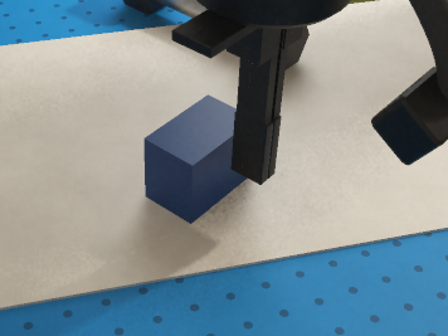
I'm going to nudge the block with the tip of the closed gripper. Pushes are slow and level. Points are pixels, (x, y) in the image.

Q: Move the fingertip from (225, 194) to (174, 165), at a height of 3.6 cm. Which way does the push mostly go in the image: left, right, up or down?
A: left

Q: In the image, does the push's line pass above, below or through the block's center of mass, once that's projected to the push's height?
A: Below it

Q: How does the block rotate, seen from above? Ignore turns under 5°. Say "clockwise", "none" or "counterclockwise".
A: clockwise
